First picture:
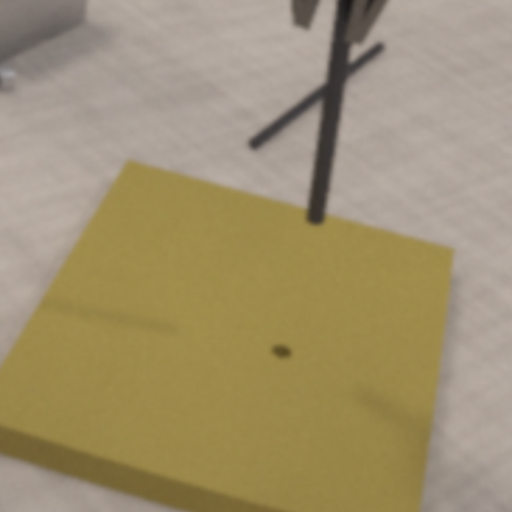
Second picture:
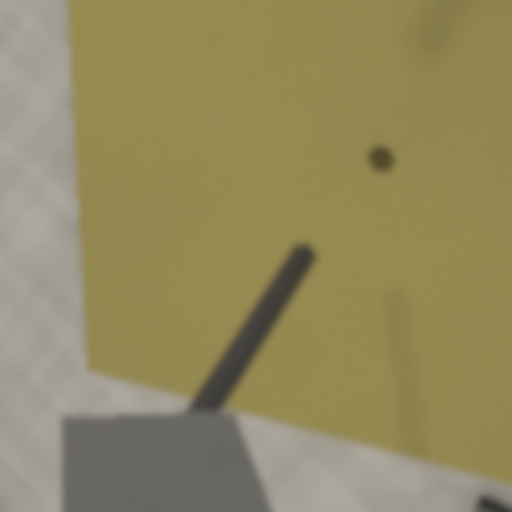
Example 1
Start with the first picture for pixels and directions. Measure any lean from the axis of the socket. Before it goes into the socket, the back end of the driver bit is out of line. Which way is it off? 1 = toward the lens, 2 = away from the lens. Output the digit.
1
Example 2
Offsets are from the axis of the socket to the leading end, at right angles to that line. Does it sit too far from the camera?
No.
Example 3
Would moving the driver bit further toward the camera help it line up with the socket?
No
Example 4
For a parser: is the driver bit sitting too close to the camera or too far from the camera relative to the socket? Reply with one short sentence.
It is too close to the camera.
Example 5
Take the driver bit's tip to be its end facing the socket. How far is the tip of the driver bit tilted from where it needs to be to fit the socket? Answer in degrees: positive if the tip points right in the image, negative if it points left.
+5°
